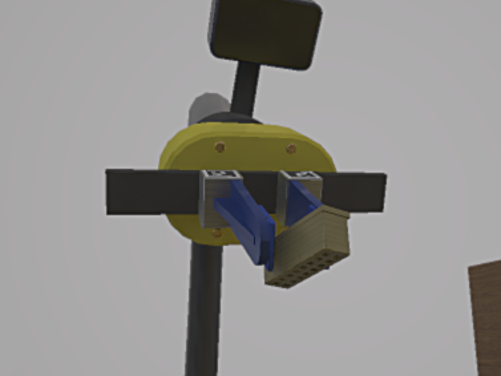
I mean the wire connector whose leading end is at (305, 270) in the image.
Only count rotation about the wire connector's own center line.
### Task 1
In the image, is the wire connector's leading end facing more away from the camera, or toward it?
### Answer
Toward
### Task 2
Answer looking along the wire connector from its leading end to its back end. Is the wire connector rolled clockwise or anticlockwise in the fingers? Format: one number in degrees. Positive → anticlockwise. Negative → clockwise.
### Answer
-21
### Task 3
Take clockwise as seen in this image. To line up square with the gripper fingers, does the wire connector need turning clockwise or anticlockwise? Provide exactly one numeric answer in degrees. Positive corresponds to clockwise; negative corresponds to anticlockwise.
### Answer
-21
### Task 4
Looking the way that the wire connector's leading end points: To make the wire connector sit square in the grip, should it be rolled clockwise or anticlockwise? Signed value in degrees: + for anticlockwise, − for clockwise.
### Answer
-21
